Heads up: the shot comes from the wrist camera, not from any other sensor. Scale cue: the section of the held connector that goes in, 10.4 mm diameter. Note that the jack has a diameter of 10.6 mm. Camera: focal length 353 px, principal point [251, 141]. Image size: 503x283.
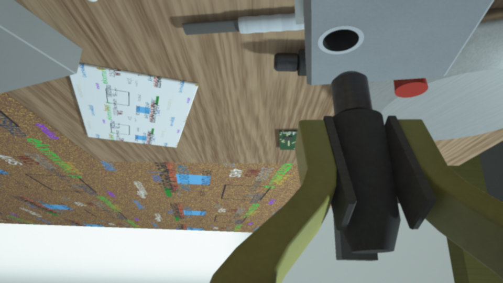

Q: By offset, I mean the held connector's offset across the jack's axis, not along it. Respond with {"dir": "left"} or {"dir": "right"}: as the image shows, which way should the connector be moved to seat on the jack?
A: {"dir": "left"}
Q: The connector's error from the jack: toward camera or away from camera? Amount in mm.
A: Away from camera, 2 mm.
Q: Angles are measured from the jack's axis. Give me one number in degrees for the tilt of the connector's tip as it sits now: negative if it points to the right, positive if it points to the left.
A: +2.1°
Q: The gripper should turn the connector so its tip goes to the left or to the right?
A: So the tip goes to the right.
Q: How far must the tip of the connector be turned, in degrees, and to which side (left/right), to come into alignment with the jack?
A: 2.1 degrees, right
